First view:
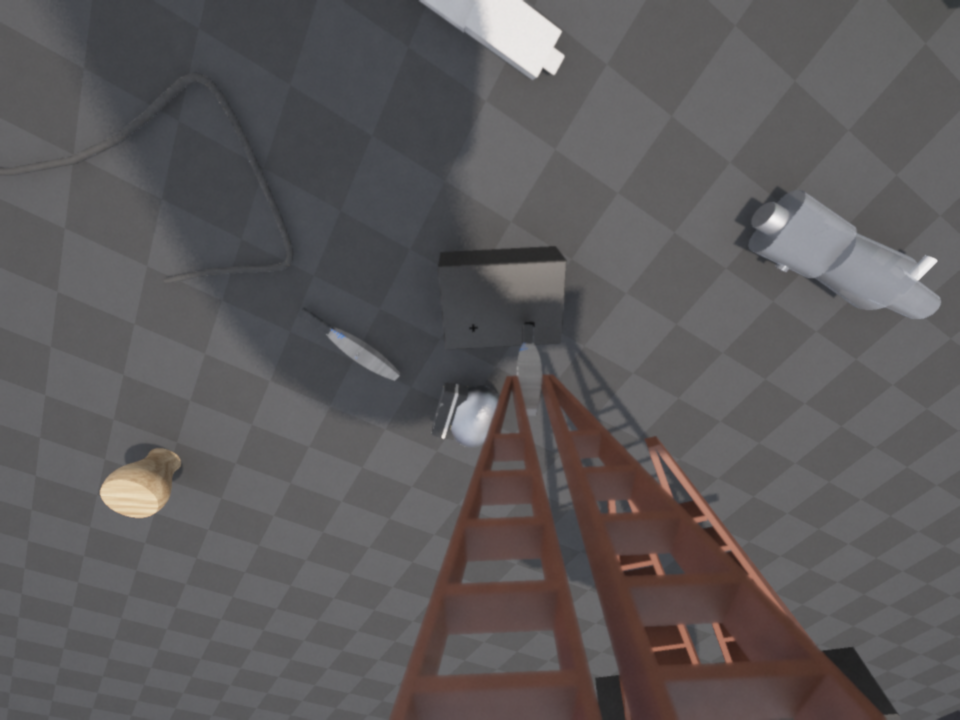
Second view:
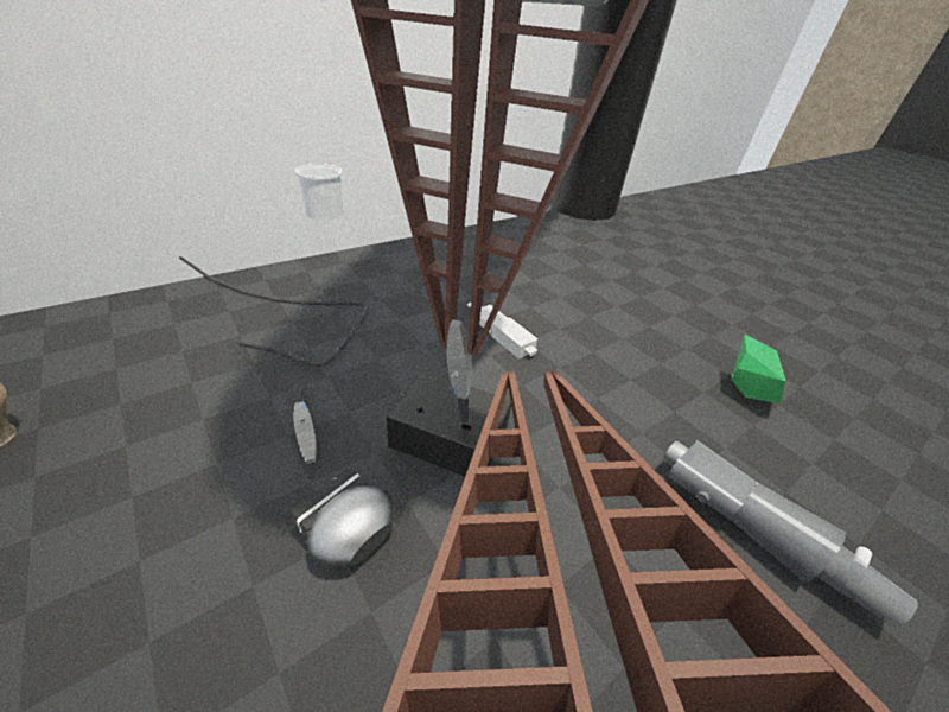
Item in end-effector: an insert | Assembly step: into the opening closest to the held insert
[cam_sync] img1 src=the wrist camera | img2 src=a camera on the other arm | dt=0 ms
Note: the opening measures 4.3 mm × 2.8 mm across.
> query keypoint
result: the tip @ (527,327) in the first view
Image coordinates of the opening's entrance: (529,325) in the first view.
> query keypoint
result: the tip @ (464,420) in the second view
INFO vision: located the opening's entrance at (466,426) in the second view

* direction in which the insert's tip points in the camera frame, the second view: [0.05, 0.77, 0.63]
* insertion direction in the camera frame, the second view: [-0.09, 0.78, 0.63]
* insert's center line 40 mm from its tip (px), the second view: (457,343)
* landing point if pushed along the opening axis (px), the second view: (464,425)
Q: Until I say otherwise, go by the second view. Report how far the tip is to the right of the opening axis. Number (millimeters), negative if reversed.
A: -0.9
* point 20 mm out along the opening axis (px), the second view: (470,392)
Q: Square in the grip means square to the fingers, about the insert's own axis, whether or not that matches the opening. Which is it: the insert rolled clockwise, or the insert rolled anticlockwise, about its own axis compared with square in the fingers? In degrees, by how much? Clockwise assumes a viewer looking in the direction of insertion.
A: 0 degrees
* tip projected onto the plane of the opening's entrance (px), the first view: (526,324)
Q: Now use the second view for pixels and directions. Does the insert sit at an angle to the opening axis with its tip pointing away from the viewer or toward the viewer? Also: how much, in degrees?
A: away, 1 degree
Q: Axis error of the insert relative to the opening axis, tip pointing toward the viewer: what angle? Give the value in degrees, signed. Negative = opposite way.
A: -1
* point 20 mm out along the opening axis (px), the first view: (537,349)
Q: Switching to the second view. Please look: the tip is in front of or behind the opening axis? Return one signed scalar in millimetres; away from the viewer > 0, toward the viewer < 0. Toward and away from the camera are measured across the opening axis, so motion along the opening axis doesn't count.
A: 0.7
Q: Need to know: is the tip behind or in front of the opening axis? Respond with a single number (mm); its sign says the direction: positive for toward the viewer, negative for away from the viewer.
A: -0.7
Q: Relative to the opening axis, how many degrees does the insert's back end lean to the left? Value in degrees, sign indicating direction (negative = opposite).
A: 8
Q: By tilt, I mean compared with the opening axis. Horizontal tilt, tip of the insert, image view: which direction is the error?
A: Right
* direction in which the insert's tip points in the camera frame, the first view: [0.09, -0.54, 0.84]
